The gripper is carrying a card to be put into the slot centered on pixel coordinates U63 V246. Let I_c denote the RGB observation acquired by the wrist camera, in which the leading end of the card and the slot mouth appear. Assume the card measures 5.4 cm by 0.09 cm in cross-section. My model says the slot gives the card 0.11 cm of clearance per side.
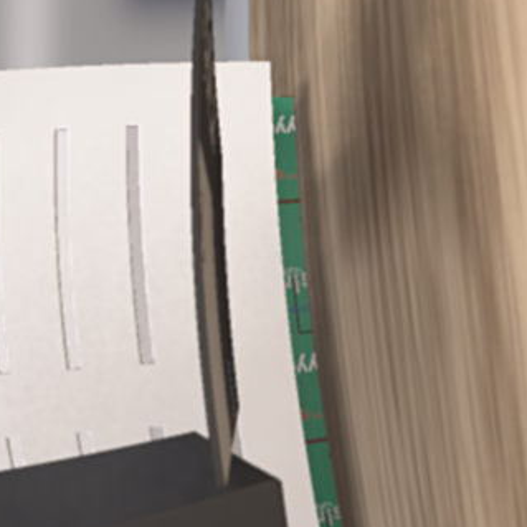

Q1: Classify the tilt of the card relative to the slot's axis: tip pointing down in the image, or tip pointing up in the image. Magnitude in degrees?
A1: 3 degrees down
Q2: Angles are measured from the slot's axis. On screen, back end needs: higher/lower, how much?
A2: Lower, 3°
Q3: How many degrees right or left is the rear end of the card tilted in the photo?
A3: 5° left.
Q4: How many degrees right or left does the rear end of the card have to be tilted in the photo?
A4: 5° right.
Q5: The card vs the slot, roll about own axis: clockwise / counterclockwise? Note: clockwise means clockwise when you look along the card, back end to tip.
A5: Clockwise
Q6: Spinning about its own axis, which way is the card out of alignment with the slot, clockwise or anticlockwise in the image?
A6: It's out clockwise.
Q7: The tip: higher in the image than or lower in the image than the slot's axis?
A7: Lower
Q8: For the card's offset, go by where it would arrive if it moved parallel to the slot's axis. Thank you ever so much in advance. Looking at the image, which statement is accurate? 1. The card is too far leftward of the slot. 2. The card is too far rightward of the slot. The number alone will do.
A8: 2
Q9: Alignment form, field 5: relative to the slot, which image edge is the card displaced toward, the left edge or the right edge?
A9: Right edge
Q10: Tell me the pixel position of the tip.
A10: [225, 279]
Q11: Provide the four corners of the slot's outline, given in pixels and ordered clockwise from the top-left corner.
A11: [55, 129], [67, 128], [79, 368], [67, 369]
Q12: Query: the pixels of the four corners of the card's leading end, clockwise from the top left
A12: [219, 162], [223, 162], [239, 400], [234, 400]
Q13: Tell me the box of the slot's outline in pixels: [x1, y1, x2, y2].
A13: [55, 128, 79, 369]
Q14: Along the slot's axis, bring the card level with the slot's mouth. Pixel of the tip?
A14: [222, 282]
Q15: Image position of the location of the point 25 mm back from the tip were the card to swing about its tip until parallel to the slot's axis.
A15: [232, 273]
